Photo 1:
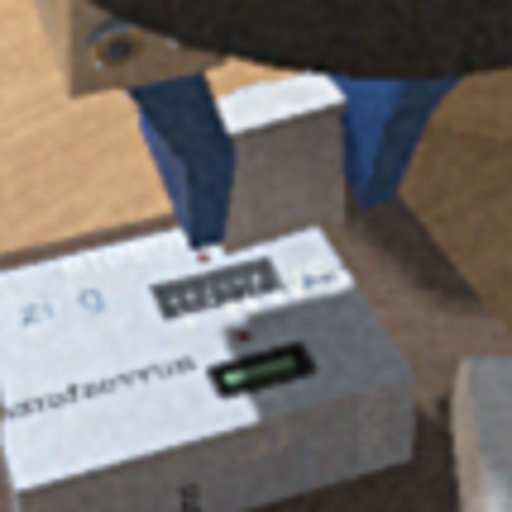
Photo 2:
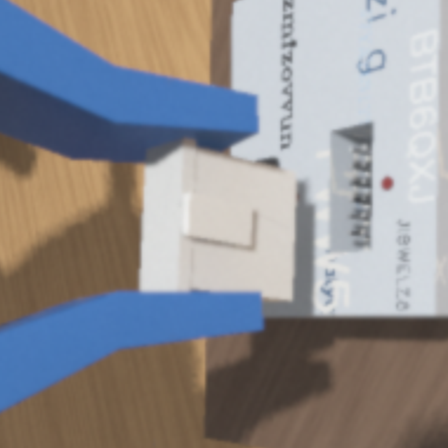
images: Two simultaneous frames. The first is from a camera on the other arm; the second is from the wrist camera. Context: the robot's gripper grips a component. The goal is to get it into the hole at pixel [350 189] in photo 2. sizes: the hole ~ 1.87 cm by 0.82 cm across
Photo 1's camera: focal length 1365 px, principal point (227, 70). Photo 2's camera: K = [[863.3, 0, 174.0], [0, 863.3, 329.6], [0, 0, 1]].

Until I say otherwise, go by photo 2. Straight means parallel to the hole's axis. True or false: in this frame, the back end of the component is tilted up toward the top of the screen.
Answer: True
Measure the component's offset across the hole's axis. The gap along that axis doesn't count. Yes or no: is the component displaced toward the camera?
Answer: No
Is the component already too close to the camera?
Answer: No
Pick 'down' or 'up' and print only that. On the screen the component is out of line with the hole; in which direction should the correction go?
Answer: up
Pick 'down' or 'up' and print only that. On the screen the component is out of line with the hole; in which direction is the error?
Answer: down
